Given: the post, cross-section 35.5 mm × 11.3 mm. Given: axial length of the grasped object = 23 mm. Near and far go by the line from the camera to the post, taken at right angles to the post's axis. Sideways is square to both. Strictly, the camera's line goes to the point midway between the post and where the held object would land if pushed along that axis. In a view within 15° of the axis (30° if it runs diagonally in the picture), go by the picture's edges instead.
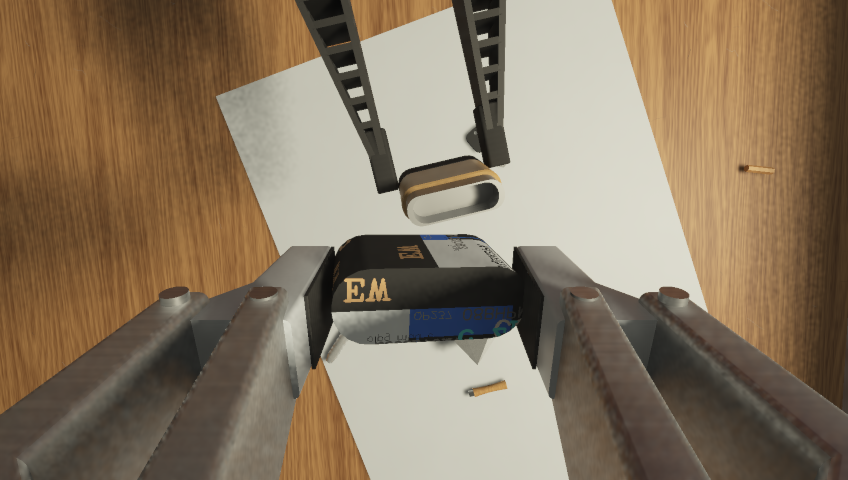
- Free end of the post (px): [456, 203]
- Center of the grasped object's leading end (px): [415, 265]
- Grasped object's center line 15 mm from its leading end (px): [426, 289]
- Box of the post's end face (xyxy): [407, 180, 505, 225]
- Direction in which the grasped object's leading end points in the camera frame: [-0.18, -0.30, 0.94]
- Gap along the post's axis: 46 mm
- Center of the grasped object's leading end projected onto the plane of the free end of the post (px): [406, 215]
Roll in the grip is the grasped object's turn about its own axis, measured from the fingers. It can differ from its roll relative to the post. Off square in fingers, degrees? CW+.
+3°
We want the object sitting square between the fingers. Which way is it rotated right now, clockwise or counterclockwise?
Right now it's rotated clockwise, by 3°.
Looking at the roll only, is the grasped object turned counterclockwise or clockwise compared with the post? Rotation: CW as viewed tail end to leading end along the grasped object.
Clockwise
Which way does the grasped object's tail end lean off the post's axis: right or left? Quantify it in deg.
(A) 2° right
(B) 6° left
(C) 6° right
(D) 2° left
C
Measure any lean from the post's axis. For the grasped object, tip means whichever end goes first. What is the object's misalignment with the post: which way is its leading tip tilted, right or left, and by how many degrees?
Left, 6 degrees
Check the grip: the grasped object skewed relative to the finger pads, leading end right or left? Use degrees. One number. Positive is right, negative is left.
-10
